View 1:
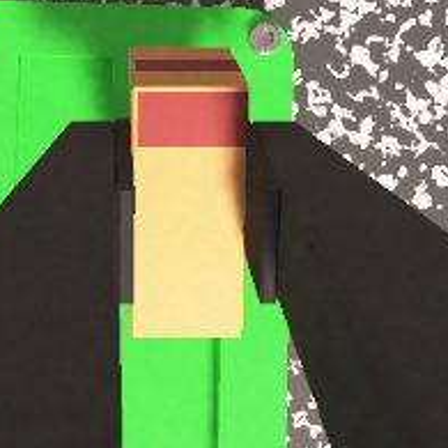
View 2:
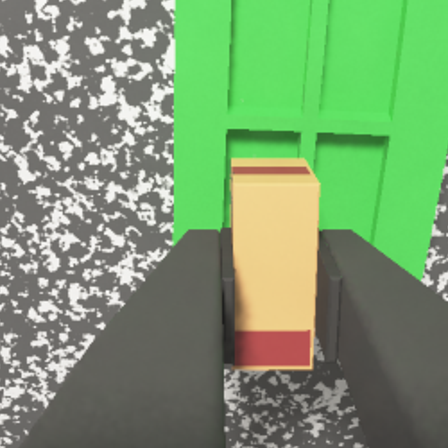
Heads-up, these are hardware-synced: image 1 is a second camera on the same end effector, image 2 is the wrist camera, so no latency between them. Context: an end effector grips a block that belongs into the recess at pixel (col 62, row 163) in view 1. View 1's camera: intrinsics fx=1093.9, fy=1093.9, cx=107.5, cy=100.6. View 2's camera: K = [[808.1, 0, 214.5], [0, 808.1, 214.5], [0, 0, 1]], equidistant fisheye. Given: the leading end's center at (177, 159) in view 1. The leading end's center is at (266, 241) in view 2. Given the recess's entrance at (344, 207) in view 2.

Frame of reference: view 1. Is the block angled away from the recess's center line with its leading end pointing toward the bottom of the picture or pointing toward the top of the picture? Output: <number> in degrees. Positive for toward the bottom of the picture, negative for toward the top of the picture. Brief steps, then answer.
Leading end at (177, 159)
20 mm back along its center line: (185, 199)
If it were straight, that would be at (188, 159)
The difference has a component of 40.2 px toward the bottom of the picture
At about 6.78 px/mm, that's 40.2 / 6.78 = 5.9 mm
Its rear end leans asin(5.9 / 20) = 17° that way, so its leading end points toward the top of the picture
Answer: -17
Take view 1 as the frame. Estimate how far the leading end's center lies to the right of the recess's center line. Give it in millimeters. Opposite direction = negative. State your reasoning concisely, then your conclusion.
Leading end at (177, 159), recess at (62, 163)
Gap along the axis ≈ 14.1 mm
Pushed straight in, it lands at (170, 159)
Its miss has a component of 107.8 px right
Scale that way ≈ 5.6 px/mm
Offset = 107.8 / 5.6 = 19.2 mm
Answer: +19.2
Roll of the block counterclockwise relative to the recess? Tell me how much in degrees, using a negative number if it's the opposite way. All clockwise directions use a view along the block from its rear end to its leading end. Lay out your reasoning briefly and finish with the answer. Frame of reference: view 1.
Across its leading end, its midline runs from (128, 159) to (225, 159)
Matched to the recess, that would run from (128, 157) to (225, 160)
So it's rolled about 2° counterclockwise
Answer: +2
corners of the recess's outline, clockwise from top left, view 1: (18, 53), (113, 56), (107, 274), (11, 272)
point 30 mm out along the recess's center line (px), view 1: (58, 164)
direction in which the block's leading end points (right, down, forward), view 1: [0.00, -0.25, 0.97]
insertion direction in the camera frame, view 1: [-0.02, 0.05, 1.00]
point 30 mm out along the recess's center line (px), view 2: (360, 281)
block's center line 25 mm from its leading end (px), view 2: (274, 277)
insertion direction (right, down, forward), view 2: [0.02, -0.52, 0.85]
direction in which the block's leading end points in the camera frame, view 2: [0.00, -0.25, 0.97]
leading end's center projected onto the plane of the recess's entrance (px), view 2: (264, 209)
